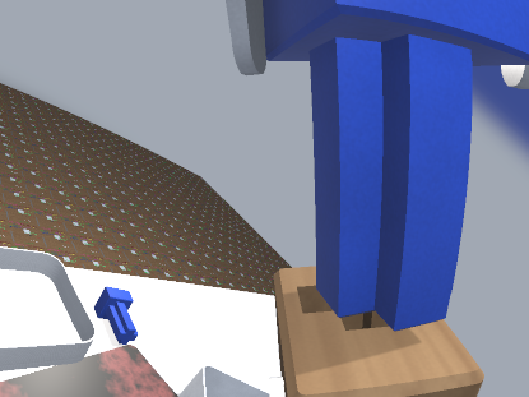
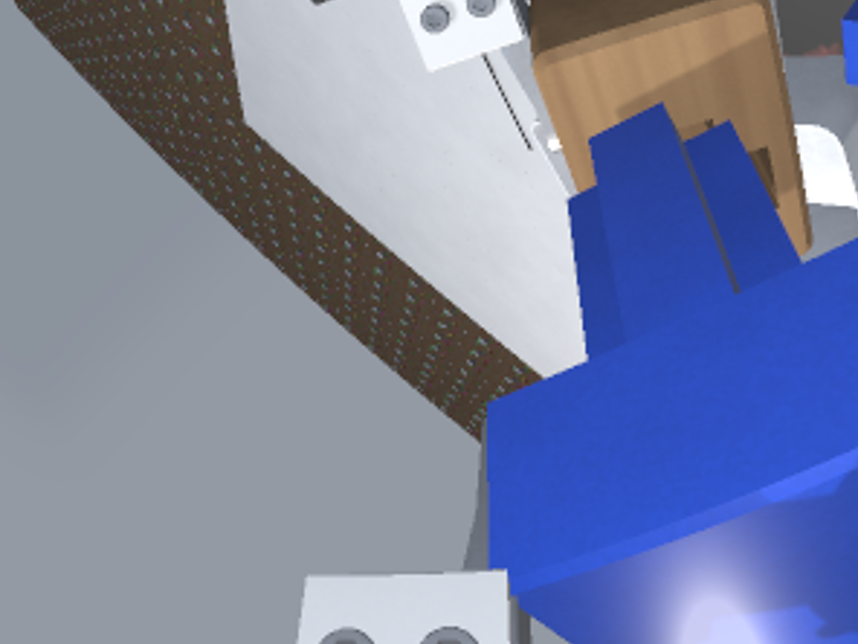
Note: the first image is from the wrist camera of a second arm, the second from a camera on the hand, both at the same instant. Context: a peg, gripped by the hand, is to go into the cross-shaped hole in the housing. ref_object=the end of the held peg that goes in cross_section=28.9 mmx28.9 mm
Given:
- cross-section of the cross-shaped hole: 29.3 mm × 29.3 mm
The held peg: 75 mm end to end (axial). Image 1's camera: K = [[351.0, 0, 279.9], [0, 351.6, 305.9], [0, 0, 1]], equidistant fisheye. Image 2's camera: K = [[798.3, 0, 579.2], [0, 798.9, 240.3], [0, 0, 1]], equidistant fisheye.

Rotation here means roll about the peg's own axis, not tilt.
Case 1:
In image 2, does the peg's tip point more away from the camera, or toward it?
away
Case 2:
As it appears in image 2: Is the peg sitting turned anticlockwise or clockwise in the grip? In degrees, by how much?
anticlockwise, 26 deg
